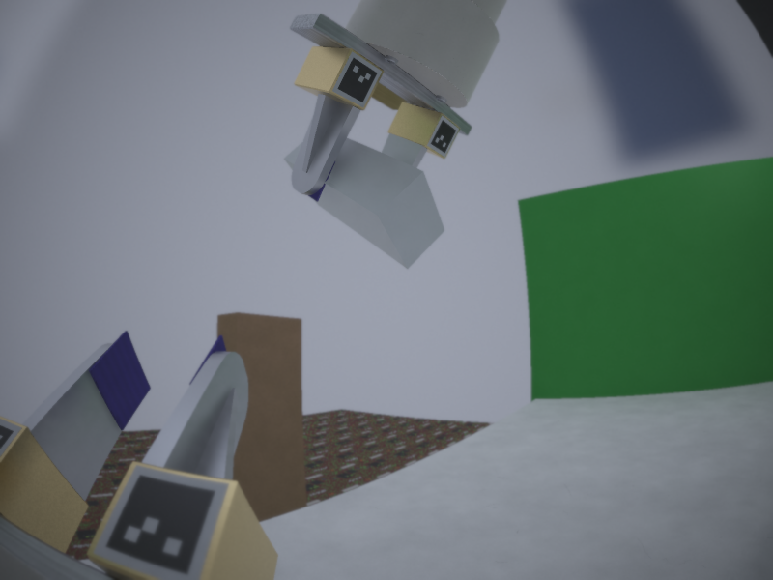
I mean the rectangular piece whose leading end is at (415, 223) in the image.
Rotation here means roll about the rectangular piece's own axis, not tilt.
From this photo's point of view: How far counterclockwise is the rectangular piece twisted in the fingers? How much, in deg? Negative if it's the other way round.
-30
